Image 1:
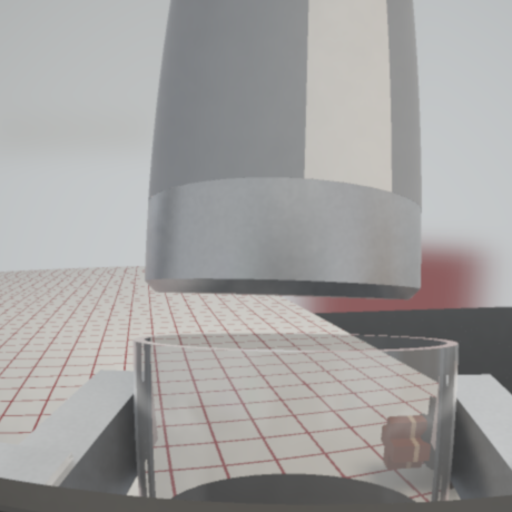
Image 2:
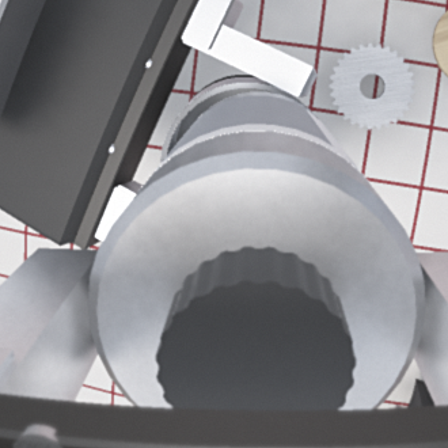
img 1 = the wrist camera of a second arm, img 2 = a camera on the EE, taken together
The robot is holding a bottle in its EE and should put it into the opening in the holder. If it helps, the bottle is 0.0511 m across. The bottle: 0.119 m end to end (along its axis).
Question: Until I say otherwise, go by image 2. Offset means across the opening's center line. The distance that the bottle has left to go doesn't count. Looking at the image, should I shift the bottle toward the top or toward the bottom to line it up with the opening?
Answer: Shift it toward the bottom of the image.
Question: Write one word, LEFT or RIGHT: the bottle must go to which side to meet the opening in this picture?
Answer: LEFT
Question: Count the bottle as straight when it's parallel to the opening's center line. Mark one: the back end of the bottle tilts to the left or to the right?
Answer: left
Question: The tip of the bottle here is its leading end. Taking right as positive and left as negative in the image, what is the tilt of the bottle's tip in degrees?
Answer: 2.3°
